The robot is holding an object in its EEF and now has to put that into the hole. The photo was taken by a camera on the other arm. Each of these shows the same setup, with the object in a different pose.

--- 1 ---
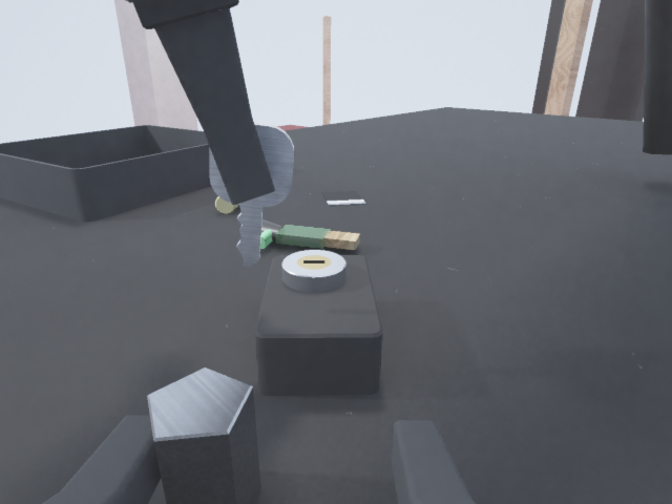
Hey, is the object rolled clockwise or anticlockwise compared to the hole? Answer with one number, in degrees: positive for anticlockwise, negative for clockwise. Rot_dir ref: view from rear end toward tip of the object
3

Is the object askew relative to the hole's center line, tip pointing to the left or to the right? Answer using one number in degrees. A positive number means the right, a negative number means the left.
-7

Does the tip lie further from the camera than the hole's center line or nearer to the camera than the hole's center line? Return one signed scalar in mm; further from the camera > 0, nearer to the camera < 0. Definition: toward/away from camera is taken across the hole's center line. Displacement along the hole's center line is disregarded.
-23.2
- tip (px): [247, 265]
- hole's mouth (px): [314, 262]
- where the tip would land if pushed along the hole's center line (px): [249, 293]

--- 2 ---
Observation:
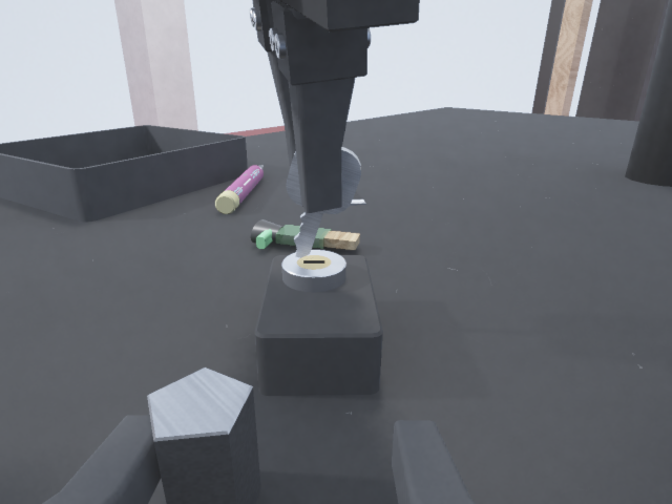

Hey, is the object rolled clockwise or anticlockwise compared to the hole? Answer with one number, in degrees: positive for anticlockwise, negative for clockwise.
-3

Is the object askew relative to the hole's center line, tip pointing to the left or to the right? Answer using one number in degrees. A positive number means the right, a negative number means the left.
-17
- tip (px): [298, 255]
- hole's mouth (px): [314, 262]
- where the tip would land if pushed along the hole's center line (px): [298, 262]
